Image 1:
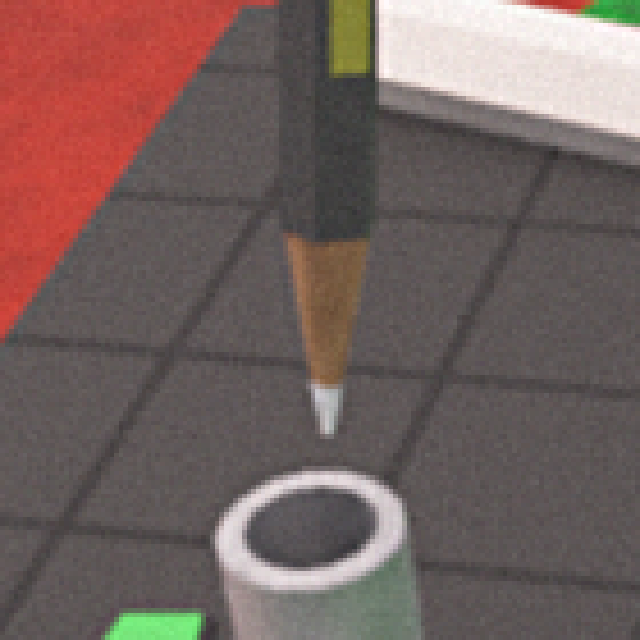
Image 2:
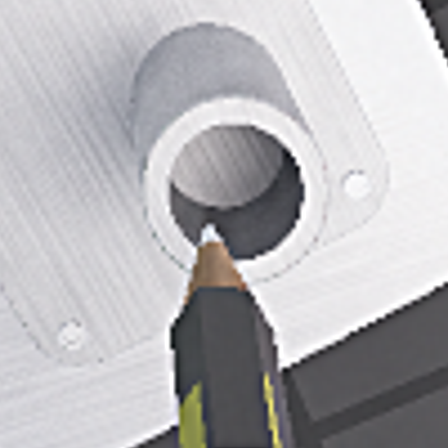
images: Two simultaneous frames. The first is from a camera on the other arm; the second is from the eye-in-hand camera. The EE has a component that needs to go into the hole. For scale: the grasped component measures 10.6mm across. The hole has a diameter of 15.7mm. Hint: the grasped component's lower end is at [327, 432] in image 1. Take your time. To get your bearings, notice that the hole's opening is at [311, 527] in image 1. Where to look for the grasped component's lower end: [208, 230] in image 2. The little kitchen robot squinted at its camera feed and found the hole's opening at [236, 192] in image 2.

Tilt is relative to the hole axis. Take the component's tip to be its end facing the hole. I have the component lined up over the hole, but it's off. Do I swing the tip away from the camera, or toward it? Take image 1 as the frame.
Away from the camera.

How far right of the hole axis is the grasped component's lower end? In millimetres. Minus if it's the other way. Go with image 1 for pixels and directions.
+4

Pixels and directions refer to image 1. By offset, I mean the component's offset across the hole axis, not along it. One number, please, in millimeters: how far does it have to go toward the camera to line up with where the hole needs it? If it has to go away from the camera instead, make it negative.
-2 mm

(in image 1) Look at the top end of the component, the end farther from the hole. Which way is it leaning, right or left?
Right
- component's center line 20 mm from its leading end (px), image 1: [328, 263]
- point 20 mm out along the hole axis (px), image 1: [285, 383]
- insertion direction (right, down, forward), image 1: [0.08, 0.75, 0.65]
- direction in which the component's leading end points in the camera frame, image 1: [-0.05, 0.85, 0.52]
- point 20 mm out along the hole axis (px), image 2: [246, 229]
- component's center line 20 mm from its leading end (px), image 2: [219, 311]
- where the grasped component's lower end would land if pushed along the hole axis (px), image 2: [203, 205]
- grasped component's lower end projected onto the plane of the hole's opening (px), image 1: [344, 532]

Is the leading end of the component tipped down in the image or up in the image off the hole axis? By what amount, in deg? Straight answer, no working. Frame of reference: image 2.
11.9° up
